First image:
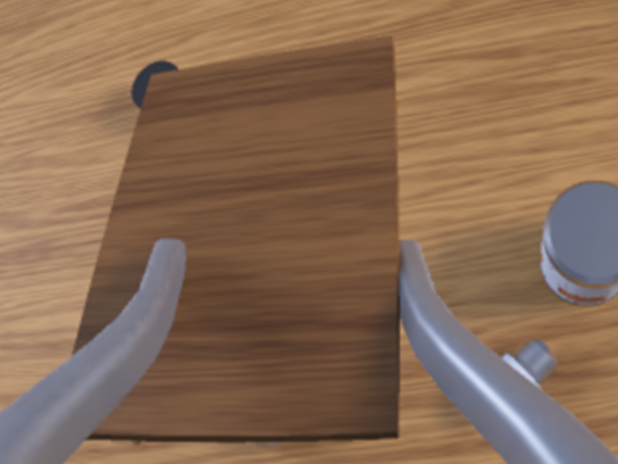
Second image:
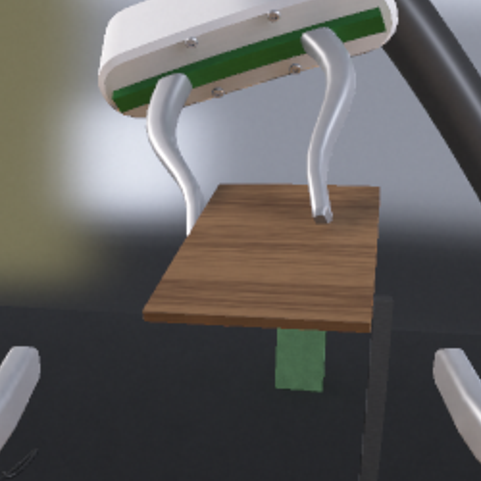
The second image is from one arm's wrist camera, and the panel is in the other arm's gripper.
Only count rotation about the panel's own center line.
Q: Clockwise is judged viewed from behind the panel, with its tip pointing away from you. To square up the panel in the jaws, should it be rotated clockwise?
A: yes
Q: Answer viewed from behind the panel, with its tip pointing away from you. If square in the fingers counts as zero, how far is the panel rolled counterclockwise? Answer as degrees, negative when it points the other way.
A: 15
